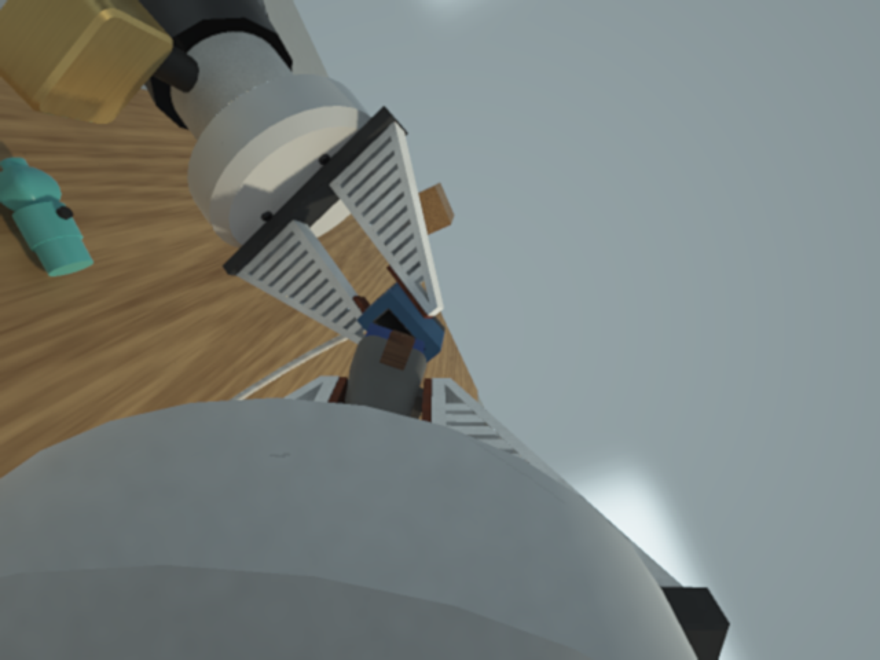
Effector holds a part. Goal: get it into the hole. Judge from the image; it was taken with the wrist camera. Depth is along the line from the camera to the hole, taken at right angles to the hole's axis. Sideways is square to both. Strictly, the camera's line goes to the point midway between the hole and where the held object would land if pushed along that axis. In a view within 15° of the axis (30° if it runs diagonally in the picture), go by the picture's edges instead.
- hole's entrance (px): x=399, y=335
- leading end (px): x=394, y=340
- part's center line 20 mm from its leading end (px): x=388, y=364
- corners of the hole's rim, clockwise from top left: x=374, y=321, x=388, y=309, x=423, y=348, x=409, y=360
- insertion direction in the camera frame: [0.06, -0.27, 0.96]
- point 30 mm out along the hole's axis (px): x=384, y=362
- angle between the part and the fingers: 0°
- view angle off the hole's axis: 19°
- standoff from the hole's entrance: 14 mm
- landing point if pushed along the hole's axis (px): x=400, y=329
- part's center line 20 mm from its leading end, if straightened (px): x=383, y=360

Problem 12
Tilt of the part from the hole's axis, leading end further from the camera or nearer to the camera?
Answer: nearer

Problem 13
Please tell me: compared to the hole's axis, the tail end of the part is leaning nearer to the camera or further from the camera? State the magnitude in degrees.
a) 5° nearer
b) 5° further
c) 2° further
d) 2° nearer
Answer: c

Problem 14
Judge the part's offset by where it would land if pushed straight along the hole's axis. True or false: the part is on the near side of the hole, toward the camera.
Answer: True

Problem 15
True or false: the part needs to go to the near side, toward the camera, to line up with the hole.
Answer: False

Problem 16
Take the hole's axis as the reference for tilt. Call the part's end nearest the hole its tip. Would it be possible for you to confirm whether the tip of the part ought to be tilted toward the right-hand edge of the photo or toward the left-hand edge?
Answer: It ought to be tilted toward the right-hand edge.

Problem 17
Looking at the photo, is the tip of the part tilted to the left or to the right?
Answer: To the left.

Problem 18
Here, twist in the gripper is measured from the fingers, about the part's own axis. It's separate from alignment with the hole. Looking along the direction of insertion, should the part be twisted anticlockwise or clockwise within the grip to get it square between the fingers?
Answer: anticlockwise

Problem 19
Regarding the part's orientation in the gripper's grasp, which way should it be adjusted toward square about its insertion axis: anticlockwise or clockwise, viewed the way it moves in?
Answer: Anticlockwise

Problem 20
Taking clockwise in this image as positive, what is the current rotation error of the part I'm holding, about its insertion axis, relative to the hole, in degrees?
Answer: -28°
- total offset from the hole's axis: 2 mm
